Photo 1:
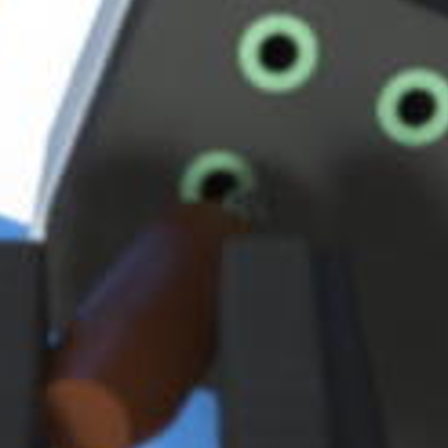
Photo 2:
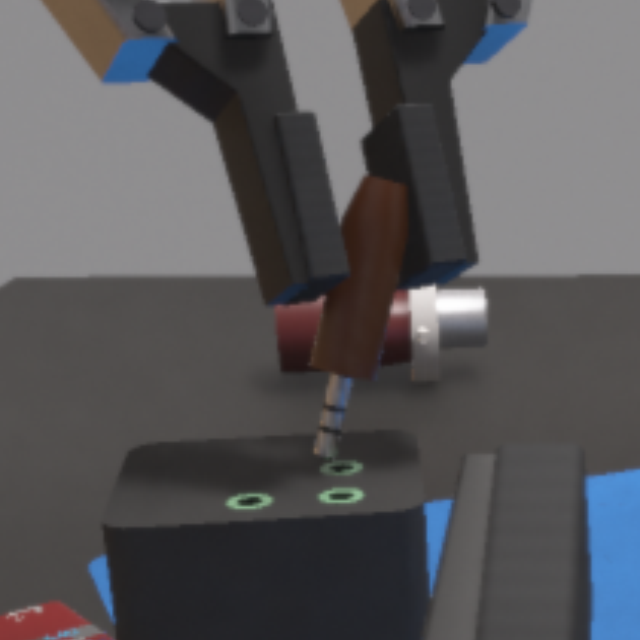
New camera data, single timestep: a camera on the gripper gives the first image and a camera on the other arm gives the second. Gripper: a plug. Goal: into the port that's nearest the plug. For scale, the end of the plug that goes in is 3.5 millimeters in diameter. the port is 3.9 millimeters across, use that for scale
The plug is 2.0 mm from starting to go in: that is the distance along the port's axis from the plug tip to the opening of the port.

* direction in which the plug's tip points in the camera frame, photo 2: [-0.24, 0.96, 0.13]
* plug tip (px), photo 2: (323,457)
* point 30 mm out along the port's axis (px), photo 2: (328,282)
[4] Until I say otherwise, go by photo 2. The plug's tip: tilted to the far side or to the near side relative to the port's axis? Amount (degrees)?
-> near side, 9°
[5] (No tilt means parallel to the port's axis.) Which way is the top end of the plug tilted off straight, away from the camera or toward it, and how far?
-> Away from the camera, 9 degrees
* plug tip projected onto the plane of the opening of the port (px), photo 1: (246,195)
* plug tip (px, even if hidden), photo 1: (248,201)
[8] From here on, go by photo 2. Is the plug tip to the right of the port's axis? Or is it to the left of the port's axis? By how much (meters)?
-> left, 0.003 m
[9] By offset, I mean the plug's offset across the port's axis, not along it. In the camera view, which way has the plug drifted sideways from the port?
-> To the left
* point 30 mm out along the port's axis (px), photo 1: (238,311)
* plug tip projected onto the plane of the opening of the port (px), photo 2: (324,469)
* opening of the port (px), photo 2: (341,468)
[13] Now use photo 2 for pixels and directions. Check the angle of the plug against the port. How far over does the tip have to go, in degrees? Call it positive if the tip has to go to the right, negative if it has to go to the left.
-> +16°
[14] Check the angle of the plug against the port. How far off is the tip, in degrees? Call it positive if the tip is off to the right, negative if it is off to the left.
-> -16°
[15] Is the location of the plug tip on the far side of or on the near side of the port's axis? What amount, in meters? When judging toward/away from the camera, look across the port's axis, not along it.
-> 0.000 m
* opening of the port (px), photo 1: (219,188)
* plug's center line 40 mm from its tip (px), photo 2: (378,209)
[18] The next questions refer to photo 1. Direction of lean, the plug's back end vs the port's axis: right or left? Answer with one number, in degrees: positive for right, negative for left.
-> -18
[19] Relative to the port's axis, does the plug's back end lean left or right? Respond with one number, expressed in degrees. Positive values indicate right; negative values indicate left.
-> -18
